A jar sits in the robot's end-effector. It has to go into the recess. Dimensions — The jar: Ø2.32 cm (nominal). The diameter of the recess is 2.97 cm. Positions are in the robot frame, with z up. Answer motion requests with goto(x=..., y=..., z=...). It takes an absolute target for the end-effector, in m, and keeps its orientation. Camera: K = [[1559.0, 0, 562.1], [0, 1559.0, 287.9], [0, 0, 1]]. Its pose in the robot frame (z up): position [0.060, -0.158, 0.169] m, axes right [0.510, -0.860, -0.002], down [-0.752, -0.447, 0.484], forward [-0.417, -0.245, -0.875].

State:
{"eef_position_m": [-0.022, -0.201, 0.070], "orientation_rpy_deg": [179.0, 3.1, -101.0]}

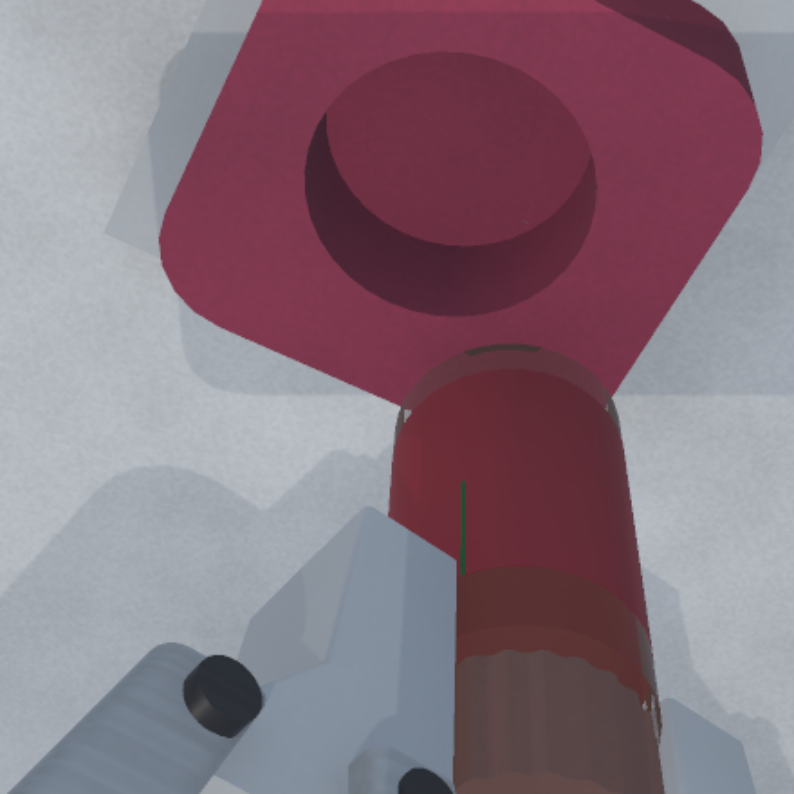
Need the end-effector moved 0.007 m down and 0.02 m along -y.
goto(x=-0.022, y=-0.221, z=0.063)
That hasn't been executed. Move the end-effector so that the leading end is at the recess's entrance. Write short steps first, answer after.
Now at [-0.022, -0.201, 0.070]
Move by [0.017, 0.017, -0.009]
x: -0.022 + 0.017 = -0.005
y: -0.201 + 0.017 = -0.184
z: 0.070 - 0.009 = 0.061
=> goto(x=-0.005, y=-0.184, z=0.061)
